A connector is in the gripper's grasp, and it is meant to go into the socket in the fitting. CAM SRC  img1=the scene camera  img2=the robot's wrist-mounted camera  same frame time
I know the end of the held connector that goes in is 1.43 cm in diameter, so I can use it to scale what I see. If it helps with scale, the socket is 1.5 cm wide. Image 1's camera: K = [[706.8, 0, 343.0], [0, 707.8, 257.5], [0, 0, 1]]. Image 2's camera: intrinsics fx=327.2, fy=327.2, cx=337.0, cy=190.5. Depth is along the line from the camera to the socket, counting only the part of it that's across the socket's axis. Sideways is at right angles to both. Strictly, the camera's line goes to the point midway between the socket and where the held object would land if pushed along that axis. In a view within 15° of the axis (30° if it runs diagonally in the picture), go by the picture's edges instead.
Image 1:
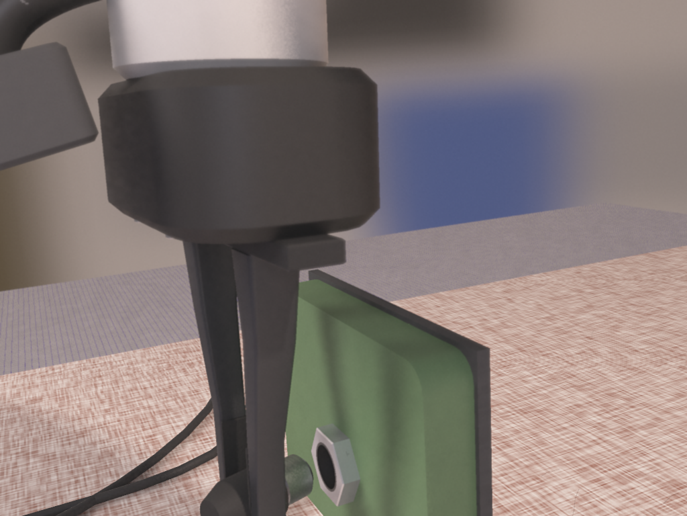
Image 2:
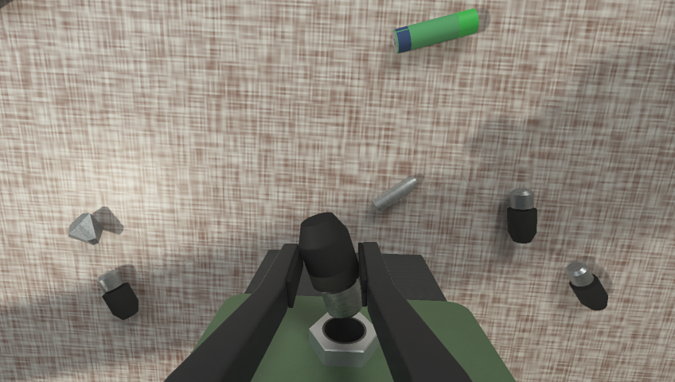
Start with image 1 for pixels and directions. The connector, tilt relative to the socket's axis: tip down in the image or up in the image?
Up

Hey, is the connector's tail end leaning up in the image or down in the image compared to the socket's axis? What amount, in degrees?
8 degrees down

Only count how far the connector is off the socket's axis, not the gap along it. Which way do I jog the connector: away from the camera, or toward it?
toward

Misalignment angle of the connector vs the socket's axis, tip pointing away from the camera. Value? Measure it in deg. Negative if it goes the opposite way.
17

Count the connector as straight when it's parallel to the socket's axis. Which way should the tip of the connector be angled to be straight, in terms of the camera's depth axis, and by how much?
Toward the camera, 17°

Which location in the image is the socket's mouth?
x=326, y=466

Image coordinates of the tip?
x=303, y=472

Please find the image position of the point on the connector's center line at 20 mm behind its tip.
x=255, y=496

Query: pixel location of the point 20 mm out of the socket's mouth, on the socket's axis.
x=270, y=483

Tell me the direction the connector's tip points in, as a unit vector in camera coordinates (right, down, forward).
[0.71, -0.17, 0.68]

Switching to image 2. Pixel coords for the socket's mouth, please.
x=344, y=329

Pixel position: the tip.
x=347, y=309

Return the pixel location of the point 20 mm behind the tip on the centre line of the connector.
x=331, y=262

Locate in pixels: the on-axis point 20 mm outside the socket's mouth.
x=346, y=280

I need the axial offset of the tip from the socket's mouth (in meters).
0.0079

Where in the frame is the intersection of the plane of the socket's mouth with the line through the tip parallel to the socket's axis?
x=347, y=328

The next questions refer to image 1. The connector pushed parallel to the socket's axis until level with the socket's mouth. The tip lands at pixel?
x=324, y=466

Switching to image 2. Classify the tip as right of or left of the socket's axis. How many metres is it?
0.0010 m right
